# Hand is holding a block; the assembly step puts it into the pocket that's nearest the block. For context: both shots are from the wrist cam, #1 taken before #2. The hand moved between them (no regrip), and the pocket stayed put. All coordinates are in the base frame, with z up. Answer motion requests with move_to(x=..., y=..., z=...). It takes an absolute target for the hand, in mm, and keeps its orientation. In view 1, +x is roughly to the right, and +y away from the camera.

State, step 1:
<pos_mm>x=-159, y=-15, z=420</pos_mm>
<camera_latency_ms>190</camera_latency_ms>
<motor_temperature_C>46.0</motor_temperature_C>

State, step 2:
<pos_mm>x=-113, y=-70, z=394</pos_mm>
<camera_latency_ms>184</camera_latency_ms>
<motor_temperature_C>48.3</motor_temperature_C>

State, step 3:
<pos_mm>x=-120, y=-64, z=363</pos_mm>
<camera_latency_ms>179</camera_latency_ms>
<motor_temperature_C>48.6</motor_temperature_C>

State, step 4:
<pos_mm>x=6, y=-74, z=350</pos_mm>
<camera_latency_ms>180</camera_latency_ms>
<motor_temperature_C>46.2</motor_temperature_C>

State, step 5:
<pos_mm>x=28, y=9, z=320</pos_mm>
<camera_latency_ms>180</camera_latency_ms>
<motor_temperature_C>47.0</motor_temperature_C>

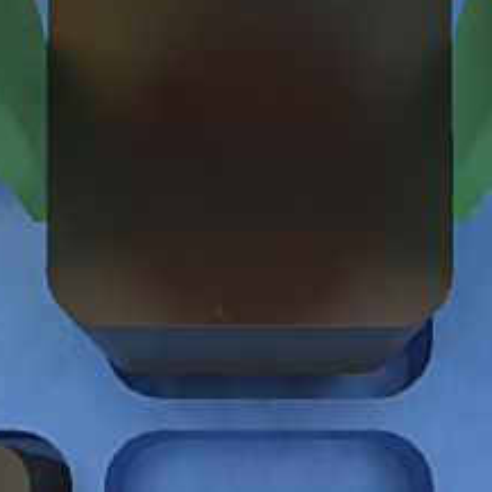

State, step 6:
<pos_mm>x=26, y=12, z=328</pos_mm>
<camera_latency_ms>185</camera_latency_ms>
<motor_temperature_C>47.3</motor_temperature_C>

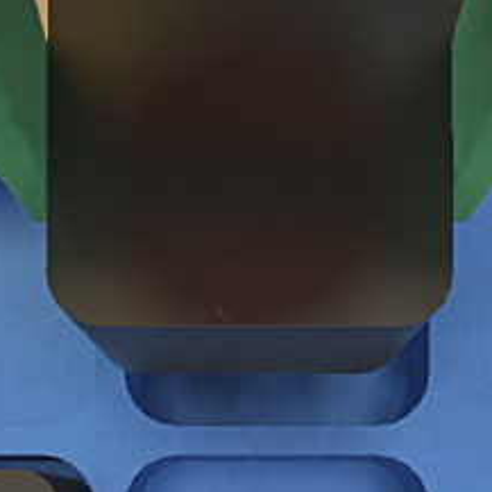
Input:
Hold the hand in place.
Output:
move_to(x=26, y=12, z=328)

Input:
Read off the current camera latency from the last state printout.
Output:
185 ms
